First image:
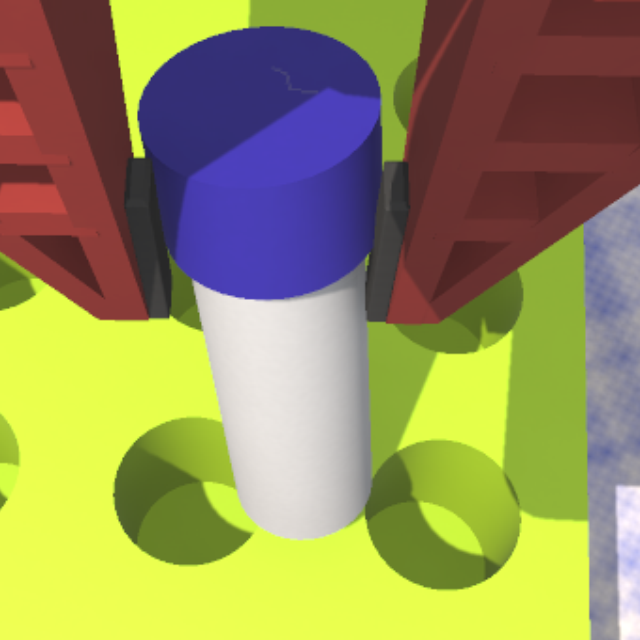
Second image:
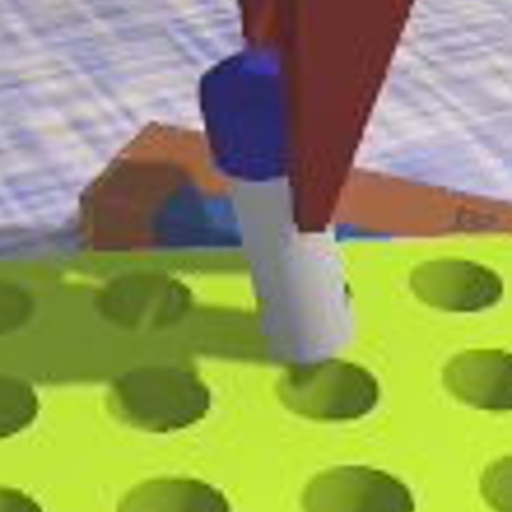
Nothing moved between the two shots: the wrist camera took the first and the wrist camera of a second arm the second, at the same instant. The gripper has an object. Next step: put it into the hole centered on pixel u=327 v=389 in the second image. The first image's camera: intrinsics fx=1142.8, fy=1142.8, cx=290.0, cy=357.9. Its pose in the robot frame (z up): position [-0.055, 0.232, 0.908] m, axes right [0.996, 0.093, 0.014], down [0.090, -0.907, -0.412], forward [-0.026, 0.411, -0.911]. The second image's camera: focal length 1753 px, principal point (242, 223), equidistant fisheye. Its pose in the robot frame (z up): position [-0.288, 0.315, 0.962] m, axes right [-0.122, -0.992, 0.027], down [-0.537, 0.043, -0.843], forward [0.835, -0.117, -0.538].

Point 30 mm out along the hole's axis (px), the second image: (338, 234)
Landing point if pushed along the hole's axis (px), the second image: (308, 344)
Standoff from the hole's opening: 1.7 mm
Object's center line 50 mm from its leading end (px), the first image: (262, 131)
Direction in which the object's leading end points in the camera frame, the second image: [0.18, 0.75, 0.64]
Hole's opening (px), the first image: (191, 489)
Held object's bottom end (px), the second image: (309, 336)
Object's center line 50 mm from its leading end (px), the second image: (258, 97)
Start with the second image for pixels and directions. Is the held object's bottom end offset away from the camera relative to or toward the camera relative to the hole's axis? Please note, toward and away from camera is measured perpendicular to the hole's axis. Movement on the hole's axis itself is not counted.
Away
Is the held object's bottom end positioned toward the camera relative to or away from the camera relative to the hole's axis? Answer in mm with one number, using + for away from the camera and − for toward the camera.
11.9
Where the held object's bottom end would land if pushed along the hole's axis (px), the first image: (304, 489)
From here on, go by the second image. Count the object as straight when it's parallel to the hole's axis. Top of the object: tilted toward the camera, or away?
Toward
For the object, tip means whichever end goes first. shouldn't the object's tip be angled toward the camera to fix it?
yes
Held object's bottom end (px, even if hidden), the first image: (304, 484)
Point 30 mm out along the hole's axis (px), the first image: (168, 381)
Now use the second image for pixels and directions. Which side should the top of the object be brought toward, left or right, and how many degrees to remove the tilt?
Right, 11°
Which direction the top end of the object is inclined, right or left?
It is inclined to the left.
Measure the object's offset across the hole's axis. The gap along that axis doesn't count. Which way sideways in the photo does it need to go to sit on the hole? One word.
right
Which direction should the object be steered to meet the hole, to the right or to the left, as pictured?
It should be steered to the right.
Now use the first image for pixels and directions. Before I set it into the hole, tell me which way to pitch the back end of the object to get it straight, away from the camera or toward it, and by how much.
Toward the camera by 13°
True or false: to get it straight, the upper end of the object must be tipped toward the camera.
True
